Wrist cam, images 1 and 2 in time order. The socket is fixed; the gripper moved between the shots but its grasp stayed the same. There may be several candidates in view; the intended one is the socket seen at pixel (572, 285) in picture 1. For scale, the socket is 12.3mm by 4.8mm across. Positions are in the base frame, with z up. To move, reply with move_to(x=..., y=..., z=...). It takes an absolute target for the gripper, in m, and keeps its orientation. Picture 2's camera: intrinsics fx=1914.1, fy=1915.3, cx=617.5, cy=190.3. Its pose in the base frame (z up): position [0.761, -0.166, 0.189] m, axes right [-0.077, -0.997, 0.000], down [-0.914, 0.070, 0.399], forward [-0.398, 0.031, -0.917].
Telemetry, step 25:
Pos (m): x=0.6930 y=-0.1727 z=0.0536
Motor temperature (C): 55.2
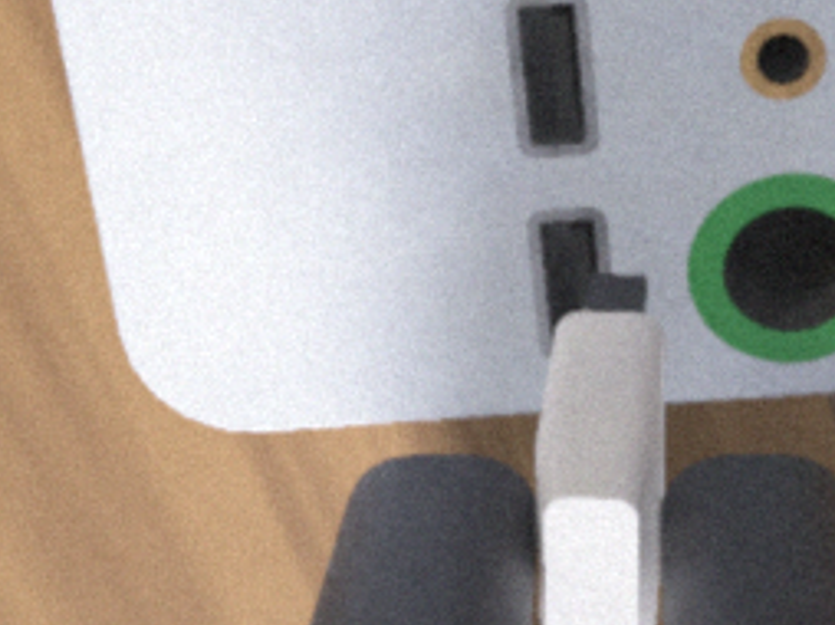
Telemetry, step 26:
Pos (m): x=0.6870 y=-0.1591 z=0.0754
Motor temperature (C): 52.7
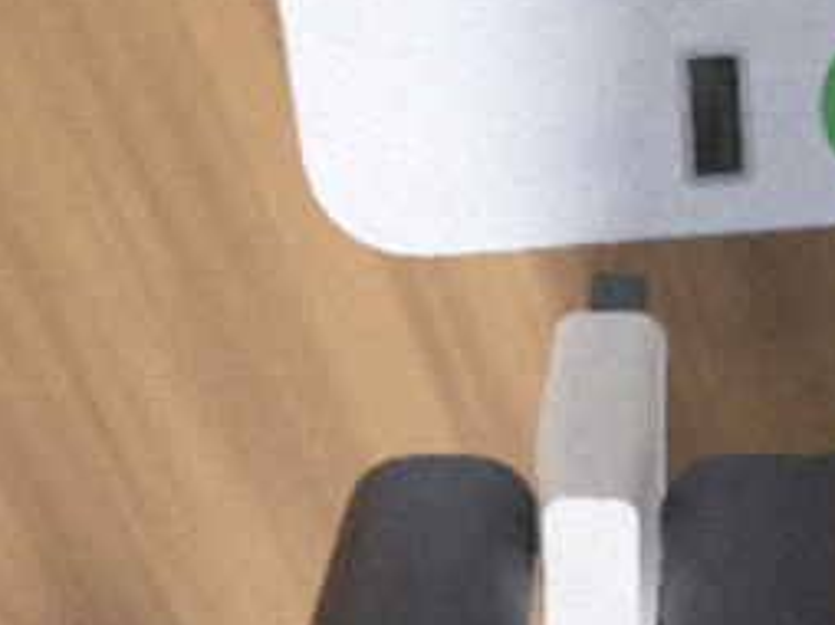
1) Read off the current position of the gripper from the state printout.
x=0.6870 y=-0.1591 z=0.0754

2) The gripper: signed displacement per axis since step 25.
x=-0.0060 y=0.0136 z=0.0218
